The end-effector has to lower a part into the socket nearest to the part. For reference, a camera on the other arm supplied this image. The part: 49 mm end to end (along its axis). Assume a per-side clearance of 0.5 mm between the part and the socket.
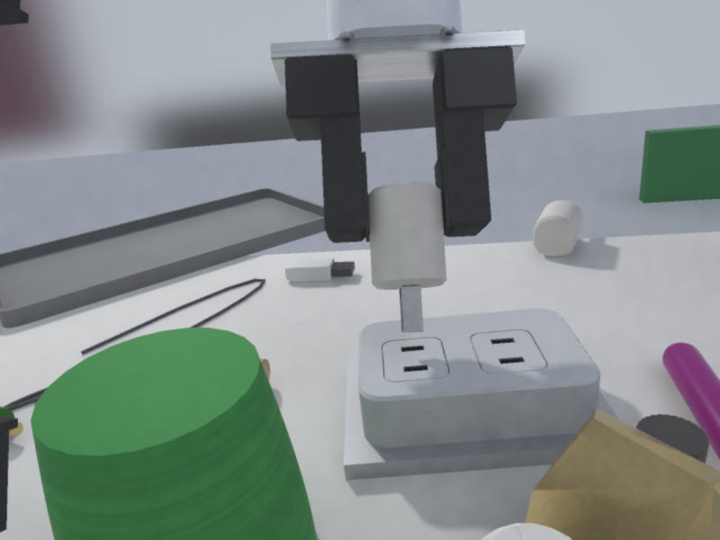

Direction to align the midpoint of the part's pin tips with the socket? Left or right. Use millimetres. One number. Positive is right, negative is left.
0.0
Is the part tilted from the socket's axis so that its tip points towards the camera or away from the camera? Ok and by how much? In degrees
Towards, 29 degrees
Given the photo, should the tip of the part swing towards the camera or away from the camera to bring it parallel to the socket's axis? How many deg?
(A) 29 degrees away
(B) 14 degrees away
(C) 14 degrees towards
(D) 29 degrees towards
A
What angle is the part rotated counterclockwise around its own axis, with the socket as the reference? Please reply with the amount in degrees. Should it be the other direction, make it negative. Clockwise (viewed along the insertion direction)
+1
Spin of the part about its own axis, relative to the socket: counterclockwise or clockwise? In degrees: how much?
Counterclockwise, 1 degree
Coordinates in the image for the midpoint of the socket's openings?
[414, 358]
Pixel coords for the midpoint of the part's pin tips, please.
[412, 332]
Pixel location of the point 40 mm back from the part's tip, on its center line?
[405, 215]
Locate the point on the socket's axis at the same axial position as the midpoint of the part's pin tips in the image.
[412, 332]
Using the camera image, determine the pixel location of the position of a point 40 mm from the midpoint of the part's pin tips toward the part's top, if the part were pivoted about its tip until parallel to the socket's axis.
[403, 218]
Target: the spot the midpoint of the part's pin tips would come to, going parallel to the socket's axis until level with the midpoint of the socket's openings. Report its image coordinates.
[414, 358]
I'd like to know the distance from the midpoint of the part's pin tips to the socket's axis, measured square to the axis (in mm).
0.0 mm
